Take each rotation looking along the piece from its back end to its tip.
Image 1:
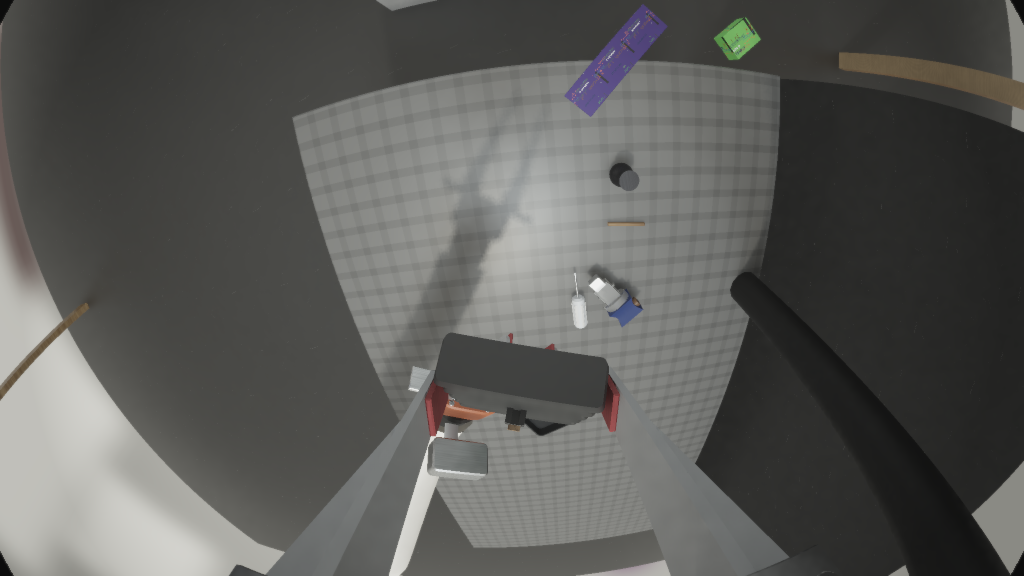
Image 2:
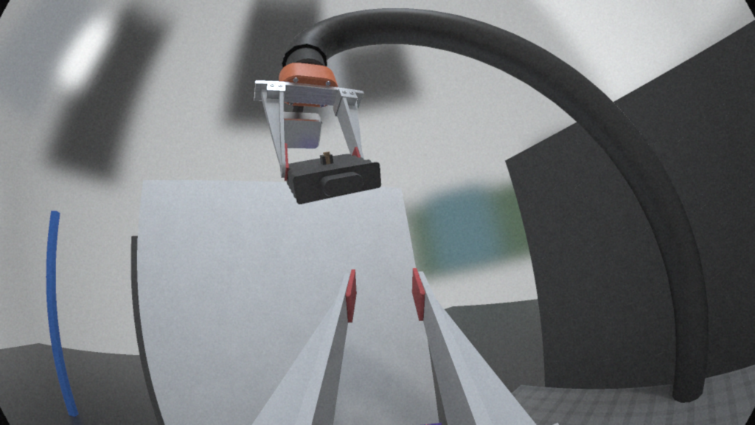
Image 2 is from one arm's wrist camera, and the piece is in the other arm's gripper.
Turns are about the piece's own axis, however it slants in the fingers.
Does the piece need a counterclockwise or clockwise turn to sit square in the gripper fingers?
Counterclockwise

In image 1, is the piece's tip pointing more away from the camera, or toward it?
Away

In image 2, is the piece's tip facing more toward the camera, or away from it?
Toward
